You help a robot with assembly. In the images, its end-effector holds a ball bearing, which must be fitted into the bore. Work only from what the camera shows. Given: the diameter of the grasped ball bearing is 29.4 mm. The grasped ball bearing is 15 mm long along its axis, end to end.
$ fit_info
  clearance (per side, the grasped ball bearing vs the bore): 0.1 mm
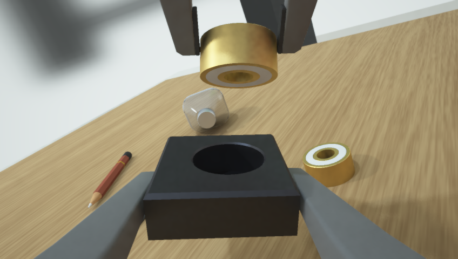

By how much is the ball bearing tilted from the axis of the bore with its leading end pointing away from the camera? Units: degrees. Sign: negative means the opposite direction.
-30
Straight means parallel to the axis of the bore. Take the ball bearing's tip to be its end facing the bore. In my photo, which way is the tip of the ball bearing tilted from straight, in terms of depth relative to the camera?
Toward the camera
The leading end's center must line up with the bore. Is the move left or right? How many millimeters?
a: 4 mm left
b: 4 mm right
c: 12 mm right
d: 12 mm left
a
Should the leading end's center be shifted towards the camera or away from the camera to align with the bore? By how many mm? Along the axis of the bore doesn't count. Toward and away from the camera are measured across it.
1 mm towards
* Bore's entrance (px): (228,156)
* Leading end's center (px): (238,77)
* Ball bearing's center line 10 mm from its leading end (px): (238,52)
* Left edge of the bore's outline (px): (192,156)
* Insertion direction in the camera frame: [0.01, 0.94, 0.35]
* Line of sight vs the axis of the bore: 64°
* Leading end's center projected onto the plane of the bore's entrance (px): (238,155)
